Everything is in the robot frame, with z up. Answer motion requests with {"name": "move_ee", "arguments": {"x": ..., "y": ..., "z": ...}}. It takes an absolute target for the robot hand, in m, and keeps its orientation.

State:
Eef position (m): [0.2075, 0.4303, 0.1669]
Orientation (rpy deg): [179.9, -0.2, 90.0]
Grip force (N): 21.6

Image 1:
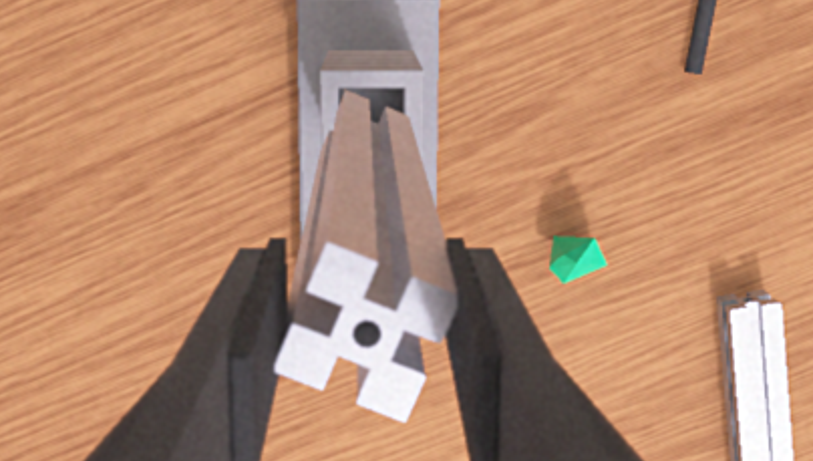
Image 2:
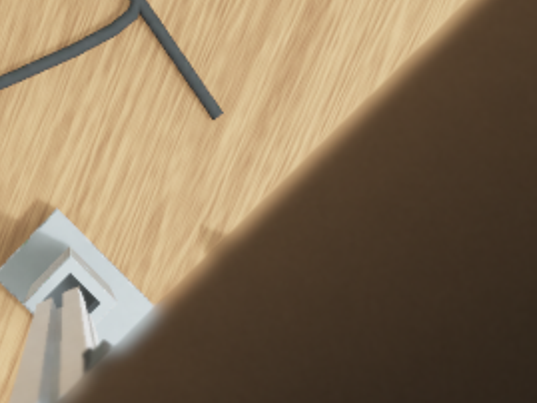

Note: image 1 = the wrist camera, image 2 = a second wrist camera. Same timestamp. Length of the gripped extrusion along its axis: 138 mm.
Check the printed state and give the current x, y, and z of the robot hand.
[0.2075, 0.4303, 0.1669]
